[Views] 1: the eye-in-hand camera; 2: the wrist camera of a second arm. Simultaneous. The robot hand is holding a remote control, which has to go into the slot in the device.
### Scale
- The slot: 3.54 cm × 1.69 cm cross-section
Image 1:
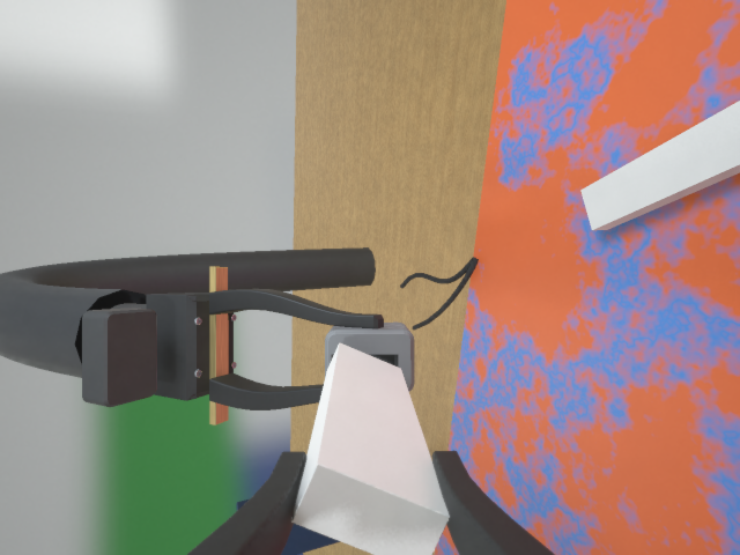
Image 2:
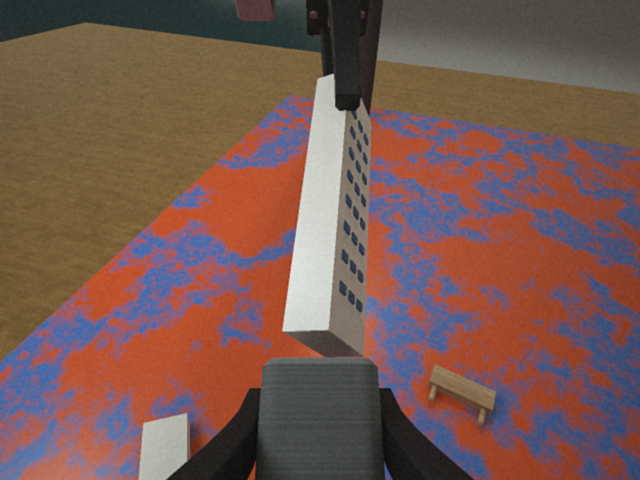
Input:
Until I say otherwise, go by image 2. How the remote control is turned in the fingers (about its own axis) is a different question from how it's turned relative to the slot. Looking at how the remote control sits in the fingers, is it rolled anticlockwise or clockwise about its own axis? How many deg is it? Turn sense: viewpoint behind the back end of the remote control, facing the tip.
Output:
24 degrees clockwise

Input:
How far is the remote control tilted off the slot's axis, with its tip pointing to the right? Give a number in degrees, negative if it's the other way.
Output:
-5

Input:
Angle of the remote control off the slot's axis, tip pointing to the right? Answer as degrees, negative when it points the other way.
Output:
-5

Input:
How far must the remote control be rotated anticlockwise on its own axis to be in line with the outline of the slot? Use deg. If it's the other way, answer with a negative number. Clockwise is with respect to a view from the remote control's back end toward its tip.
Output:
24

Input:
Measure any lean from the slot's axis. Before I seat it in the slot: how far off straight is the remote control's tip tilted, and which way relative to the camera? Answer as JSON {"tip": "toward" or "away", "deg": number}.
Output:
{"tip": "toward", "deg": 2}

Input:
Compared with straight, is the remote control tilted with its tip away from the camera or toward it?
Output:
It's tilted with its tip toward the camera.

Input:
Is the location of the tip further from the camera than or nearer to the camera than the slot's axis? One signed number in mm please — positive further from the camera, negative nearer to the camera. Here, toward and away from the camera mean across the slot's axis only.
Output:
0
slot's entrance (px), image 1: (364, 370)
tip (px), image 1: (364, 369)
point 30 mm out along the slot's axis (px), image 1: (364, 384)
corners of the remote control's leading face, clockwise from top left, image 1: (339, 342), (400, 368), (388, 396), (327, 370)
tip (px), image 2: (326, 345)
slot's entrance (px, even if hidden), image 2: (332, 368)
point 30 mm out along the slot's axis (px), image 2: (331, 284)
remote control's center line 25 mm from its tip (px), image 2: (331, 278)
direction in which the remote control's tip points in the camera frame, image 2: [-0.09, 0.87, -0.49]
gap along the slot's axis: 7 mm
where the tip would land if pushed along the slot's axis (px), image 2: (326, 368)
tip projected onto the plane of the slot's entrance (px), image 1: (364, 366)
